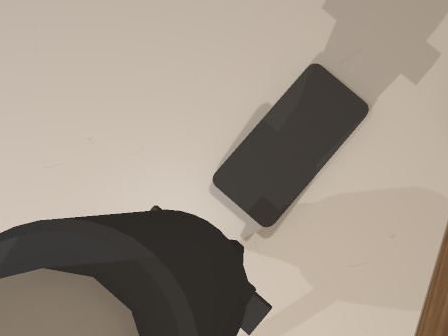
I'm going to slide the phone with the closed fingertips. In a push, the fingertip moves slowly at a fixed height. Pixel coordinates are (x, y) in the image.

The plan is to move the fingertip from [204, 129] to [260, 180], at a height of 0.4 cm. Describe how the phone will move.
It slides, and turns counterclockwise by about 25° (seen from above).
